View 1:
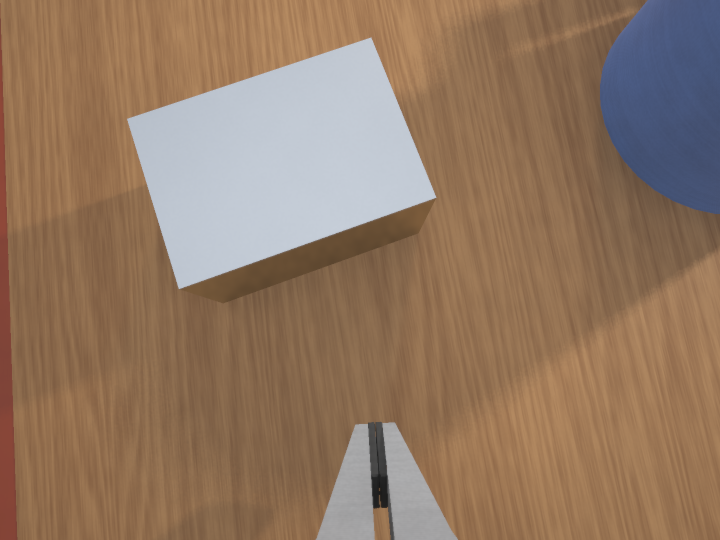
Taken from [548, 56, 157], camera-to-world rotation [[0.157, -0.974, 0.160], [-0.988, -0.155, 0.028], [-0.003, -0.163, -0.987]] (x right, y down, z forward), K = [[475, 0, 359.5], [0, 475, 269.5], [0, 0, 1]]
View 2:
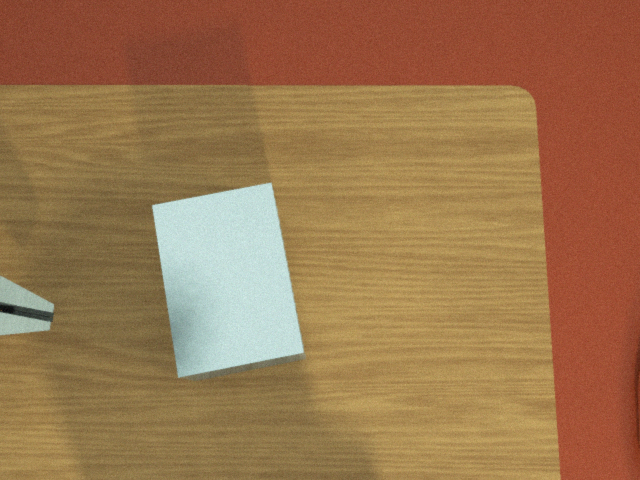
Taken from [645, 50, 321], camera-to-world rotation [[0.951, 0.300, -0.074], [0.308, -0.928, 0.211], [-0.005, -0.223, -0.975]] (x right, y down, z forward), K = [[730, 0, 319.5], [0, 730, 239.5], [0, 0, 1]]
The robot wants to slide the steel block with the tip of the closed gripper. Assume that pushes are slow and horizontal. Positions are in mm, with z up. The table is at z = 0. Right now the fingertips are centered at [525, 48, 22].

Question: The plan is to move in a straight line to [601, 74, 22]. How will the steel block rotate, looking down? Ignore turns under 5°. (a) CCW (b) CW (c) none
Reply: a

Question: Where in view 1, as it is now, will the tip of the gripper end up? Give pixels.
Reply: [330, 160]
